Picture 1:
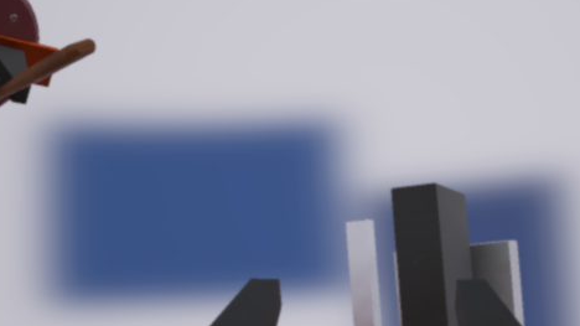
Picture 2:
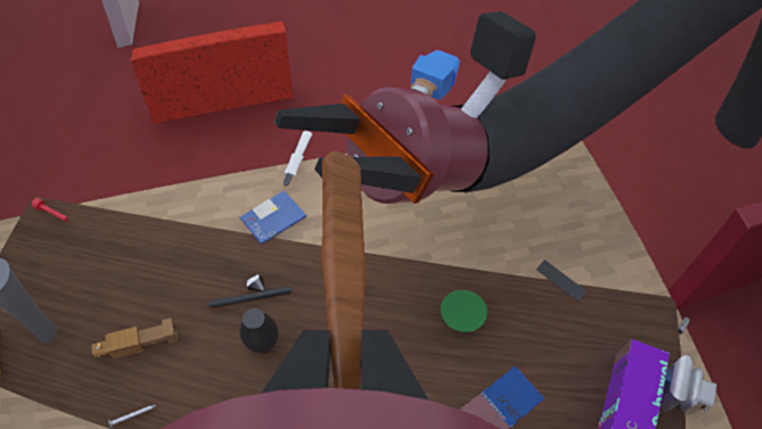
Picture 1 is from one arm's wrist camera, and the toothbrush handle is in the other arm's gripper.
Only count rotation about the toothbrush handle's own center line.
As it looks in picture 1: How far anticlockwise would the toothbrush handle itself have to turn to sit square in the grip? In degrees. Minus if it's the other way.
-29

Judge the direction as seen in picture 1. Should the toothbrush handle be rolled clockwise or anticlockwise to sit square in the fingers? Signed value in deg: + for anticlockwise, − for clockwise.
-29
